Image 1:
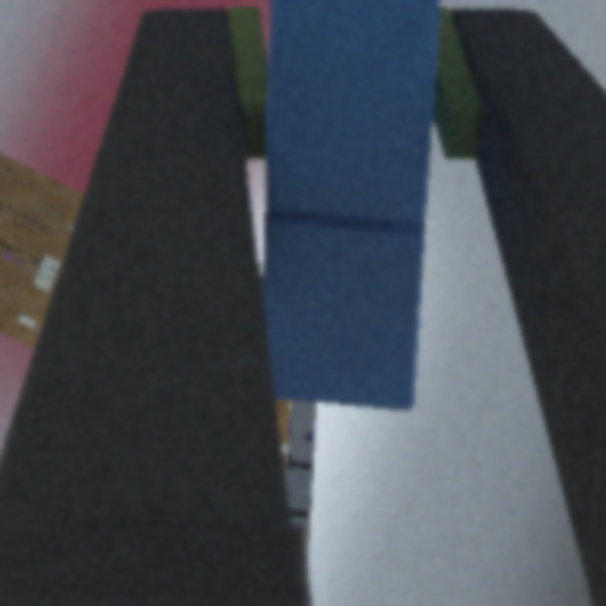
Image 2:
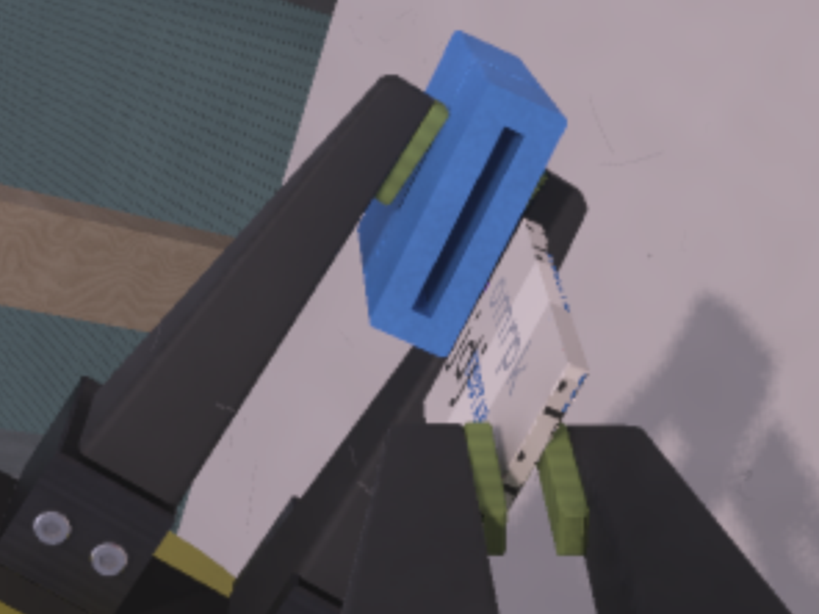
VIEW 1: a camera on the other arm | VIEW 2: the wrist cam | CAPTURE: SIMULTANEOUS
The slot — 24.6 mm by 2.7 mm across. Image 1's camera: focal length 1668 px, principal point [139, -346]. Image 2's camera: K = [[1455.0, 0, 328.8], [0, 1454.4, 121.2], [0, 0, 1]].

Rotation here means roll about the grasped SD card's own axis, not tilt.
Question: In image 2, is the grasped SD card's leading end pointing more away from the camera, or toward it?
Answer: Away

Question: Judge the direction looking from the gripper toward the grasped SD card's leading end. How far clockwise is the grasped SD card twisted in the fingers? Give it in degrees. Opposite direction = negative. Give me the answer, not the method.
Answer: 25

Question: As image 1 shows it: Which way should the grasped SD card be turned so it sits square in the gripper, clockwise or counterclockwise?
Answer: Clockwise

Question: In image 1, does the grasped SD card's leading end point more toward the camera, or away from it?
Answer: Toward

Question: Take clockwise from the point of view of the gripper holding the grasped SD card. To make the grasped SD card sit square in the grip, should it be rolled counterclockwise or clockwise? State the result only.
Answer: Counterclockwise

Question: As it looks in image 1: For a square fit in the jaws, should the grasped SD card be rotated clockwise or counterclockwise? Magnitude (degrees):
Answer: Clockwise, 25°
